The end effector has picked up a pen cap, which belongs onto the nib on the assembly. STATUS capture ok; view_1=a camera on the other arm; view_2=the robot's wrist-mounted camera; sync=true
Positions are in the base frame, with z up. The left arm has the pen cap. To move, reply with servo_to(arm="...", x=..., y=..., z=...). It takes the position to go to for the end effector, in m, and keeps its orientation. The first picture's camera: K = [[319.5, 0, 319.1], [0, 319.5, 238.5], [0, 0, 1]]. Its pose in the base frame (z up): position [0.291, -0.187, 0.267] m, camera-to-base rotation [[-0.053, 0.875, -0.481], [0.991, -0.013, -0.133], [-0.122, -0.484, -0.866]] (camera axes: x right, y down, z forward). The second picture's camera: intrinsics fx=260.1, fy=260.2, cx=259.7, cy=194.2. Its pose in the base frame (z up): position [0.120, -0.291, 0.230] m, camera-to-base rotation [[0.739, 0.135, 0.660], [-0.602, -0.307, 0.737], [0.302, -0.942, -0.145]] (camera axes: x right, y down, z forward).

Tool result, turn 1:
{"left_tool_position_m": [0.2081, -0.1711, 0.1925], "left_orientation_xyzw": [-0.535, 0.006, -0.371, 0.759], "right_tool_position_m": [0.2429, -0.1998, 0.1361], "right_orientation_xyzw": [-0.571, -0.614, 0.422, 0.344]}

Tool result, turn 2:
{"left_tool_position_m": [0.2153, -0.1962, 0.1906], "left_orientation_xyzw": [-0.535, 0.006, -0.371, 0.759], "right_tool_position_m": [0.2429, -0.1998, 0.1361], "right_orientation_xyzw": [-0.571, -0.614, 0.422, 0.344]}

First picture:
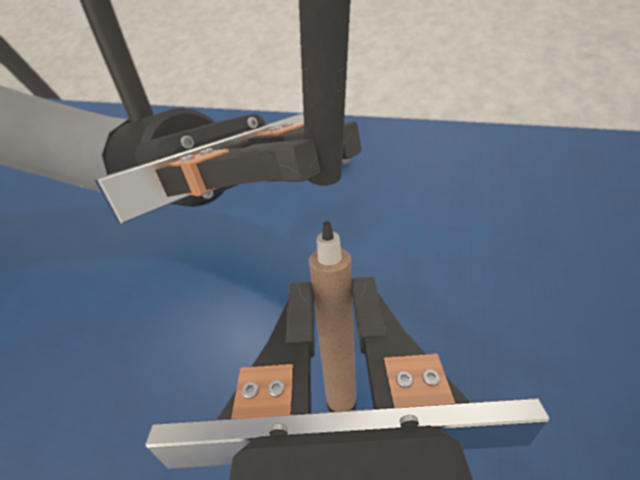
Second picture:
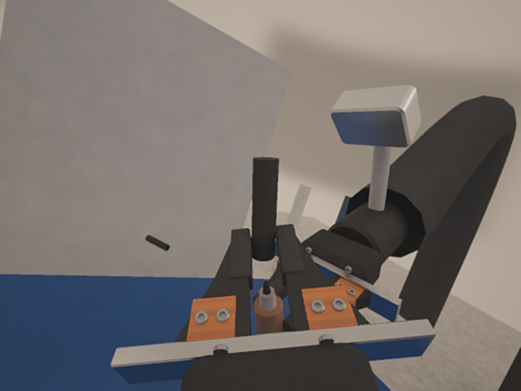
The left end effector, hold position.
servo_to(arm="left", x=0.2153, y=-0.1962, z=0.1906)
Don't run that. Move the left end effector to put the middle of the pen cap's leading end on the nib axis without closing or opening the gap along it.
servo_to(arm="left", x=0.2154, y=-0.1964, z=0.1907)
